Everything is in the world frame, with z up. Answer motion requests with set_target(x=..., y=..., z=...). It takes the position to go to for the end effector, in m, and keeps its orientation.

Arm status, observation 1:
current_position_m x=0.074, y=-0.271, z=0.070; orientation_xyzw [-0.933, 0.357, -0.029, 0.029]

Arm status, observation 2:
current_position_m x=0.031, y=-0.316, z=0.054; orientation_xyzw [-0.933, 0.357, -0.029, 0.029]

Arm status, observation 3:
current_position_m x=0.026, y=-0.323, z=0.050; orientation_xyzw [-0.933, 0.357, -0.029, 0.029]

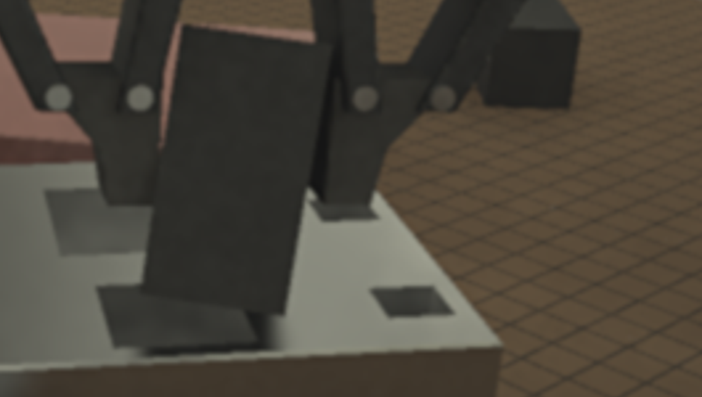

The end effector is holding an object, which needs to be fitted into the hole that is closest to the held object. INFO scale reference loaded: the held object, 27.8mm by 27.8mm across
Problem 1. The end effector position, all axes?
x=0.026, y=-0.323, z=0.050
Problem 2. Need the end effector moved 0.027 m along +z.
set_target(x=0.026, y=-0.323, z=0.077)
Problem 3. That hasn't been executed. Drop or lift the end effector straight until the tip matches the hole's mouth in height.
set_target(x=0.026, y=-0.323, z=0.045)
